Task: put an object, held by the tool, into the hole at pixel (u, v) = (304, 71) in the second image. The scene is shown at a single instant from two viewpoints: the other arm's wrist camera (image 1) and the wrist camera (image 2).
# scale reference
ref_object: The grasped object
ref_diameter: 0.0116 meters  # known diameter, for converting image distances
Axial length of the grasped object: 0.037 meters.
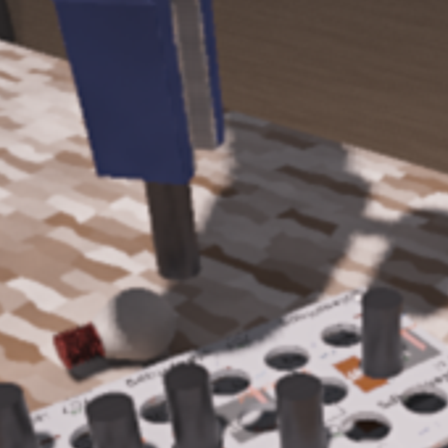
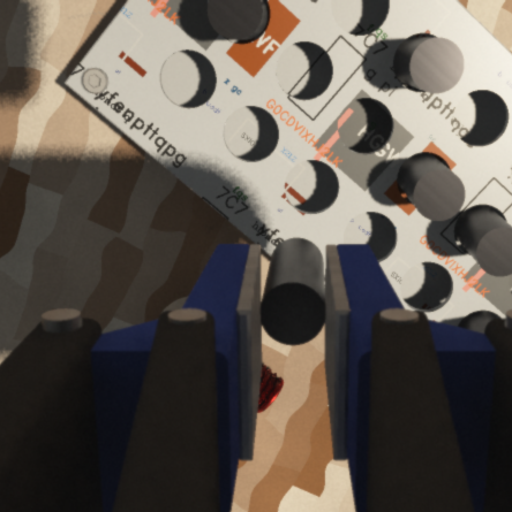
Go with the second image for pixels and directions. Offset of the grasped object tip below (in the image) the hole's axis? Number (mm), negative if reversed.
39
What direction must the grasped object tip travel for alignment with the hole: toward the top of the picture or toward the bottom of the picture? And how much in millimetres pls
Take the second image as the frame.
39 mm up
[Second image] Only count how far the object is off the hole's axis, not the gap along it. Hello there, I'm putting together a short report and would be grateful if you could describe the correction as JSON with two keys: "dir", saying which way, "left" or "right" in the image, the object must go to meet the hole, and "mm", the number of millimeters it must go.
{"dir": "right", "mm": 2}
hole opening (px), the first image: [324, 390]
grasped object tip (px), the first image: [179, 270]
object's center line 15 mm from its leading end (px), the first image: [172, 217]
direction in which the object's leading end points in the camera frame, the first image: [-0.01, 0.79, 0.61]
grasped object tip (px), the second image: [297, 263]
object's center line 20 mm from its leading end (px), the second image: [294, 288]
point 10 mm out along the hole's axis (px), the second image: [305, 72]
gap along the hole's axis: 33 mm
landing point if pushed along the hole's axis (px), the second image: [296, 231]
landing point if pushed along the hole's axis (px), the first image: [195, 369]
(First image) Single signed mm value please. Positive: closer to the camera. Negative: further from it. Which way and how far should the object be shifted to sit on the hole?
16
